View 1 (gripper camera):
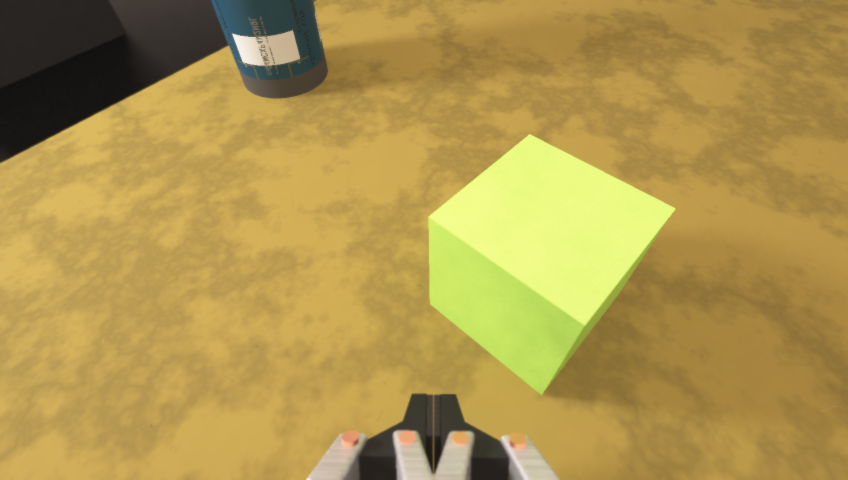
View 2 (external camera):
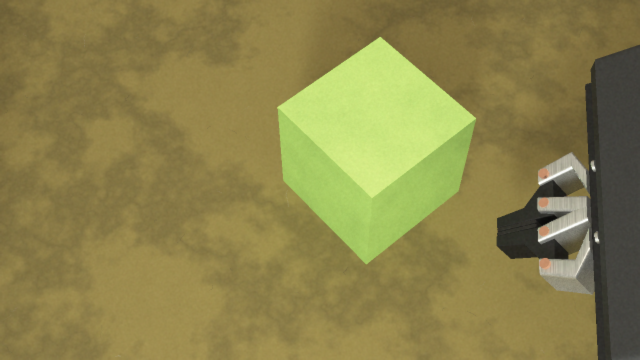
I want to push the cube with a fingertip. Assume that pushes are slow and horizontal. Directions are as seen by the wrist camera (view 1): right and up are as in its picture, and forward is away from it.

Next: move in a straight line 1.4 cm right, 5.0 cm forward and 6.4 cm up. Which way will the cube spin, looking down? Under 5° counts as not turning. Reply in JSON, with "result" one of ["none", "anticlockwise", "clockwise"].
{"result": "clockwise"}

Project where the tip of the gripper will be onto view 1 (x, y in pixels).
[463, 220]

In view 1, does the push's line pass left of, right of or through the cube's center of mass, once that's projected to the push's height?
Left of it
